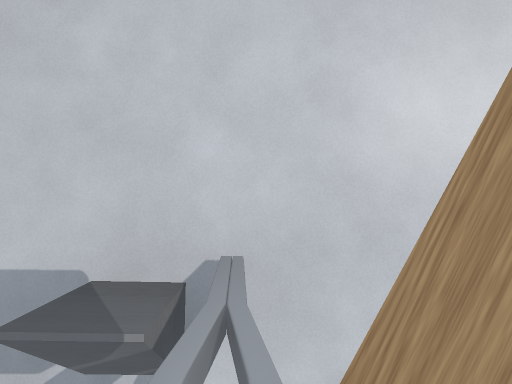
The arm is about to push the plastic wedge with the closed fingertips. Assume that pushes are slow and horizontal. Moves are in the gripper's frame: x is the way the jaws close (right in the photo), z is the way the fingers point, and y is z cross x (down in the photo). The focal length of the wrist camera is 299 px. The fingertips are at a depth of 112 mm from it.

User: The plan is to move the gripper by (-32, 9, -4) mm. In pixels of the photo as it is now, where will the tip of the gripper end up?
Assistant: (145, 293)

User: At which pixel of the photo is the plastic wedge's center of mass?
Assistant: (119, 330)

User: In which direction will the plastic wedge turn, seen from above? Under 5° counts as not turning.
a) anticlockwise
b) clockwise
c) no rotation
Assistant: a
